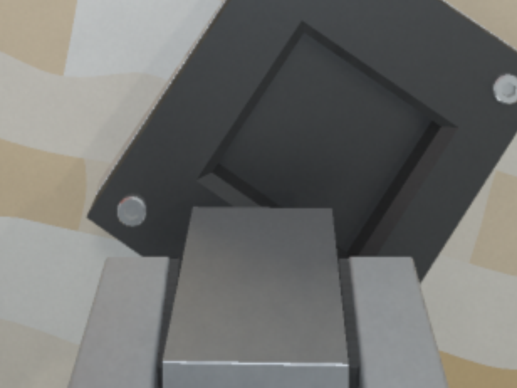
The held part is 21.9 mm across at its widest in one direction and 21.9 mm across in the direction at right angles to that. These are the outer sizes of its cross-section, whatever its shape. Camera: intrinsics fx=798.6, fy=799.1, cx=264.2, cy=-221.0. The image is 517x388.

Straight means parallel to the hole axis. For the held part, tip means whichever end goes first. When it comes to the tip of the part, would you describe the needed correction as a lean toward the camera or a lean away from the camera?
Away

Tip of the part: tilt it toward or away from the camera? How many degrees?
Away, 5°

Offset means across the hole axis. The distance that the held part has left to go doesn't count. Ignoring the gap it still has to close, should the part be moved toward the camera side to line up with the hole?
Yes

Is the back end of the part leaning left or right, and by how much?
Left, 2°

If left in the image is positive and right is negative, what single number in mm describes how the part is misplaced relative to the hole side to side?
+12 mm

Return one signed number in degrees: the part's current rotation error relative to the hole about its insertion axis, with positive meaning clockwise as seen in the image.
-34

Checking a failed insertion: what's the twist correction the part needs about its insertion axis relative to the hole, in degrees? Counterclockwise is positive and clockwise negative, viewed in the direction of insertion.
-34°
